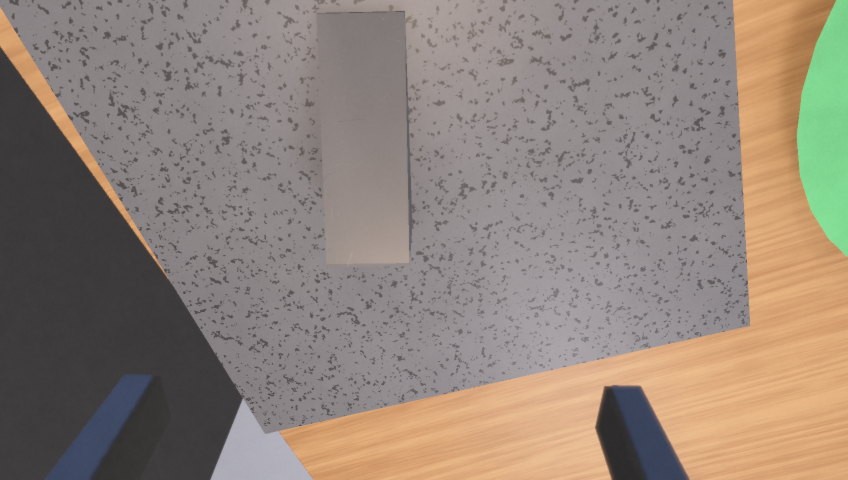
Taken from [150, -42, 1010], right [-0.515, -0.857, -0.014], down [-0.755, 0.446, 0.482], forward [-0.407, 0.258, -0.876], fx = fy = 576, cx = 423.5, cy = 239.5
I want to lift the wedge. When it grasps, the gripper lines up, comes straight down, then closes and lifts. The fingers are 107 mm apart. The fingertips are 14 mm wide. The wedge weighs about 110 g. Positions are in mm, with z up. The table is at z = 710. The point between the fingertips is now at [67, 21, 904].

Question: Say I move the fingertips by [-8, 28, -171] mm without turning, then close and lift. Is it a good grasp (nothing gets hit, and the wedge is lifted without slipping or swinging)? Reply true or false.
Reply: true
